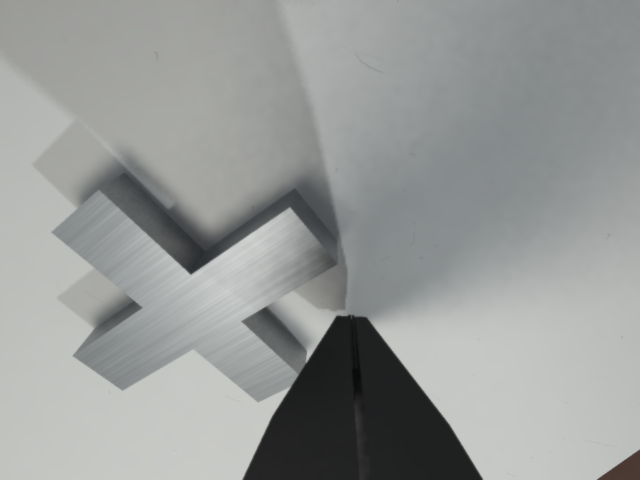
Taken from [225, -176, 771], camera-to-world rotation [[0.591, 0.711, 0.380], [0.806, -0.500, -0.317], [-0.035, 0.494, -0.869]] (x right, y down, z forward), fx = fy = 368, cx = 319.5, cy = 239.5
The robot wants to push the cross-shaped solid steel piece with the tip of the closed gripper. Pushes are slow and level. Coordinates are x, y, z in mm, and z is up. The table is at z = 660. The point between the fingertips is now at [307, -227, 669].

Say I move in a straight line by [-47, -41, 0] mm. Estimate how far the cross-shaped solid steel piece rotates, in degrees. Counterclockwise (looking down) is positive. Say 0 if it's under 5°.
0
